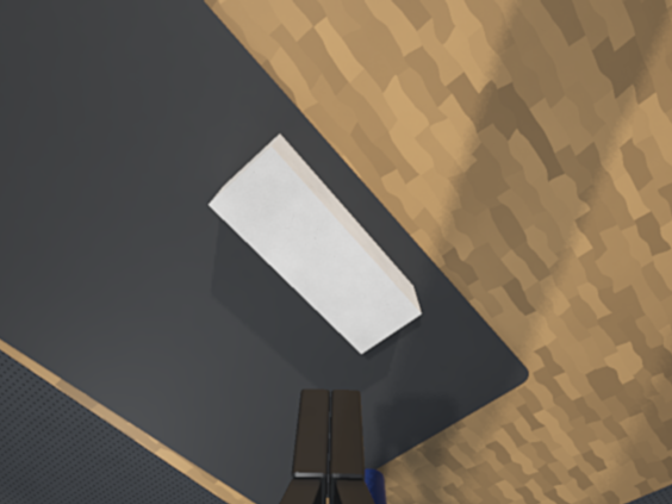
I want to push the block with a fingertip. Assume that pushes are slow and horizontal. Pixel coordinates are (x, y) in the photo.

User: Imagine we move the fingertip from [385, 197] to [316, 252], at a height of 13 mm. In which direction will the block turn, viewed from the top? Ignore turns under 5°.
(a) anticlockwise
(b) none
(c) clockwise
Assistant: b

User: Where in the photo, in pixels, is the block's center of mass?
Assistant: [323, 250]

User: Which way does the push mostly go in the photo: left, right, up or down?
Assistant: left
